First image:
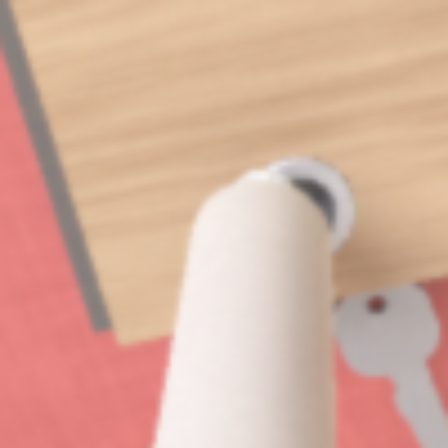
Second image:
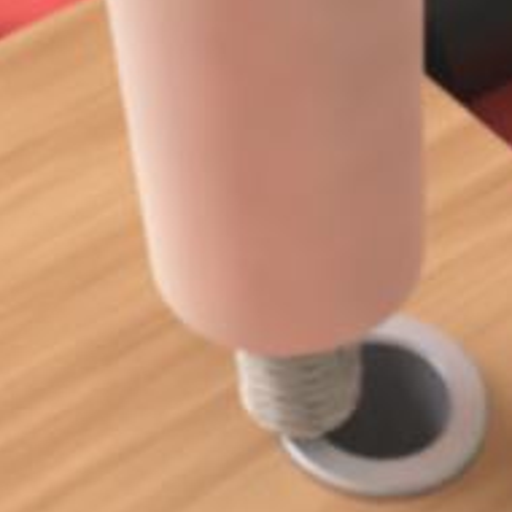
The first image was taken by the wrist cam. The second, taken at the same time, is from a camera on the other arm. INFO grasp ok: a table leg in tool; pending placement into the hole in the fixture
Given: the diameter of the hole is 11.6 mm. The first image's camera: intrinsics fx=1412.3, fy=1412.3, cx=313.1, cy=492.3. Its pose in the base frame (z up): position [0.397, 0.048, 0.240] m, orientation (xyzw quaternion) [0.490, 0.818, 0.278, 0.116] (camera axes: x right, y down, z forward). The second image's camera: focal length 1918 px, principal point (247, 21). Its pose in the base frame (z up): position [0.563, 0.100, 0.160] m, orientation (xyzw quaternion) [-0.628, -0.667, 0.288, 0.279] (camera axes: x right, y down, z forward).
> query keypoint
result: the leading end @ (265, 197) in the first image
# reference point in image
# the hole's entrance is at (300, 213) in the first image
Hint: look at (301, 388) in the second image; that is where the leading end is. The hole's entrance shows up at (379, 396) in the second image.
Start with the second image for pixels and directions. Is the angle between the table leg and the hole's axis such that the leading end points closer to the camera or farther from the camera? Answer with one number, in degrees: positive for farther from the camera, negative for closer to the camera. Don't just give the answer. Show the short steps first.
If it were straight, the table leg would be seen about 37° from end-on
It's seen about 35° from end-on
Its tail end leans 37 - 35 = 2° closer to the camera, so its leading end points farther from the camera
Answer: +2
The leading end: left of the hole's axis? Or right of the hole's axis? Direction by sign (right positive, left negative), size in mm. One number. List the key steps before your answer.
Leading end at (301, 388), hole at (379, 396)
Gap along the axis ≈ 0.5 mm
Pushed straight in, it lands at (301, 392)
Its miss has a component of 78.4 px left
Scale that way ≈ 12.41 px/mm
Offset = 78.4 / 12.41 = 6.3 mm
Answer: -6.3
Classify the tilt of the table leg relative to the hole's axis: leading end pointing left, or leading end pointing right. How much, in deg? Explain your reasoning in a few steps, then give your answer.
Leading end at (301, 388)
30 mm back along its center line: (278, 136)
If it were straight, that would be at (313, 129)
The difference has a component of 34.4 px left
At about 14.31 px/mm, that's 34.4 / 14.31 = 2.4 mm
Its tail end leans asin(2.4 / 30) = 5° that way, so its leading end points right
Answer: 5° right
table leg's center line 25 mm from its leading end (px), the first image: (260, 265)
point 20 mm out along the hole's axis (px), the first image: (310, 269)
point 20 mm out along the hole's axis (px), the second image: (394, 232)
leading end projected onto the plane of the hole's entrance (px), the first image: (264, 196)
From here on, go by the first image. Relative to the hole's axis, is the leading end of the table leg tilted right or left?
right
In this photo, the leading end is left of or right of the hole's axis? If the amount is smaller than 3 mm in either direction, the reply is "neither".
left
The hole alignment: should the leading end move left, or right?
right
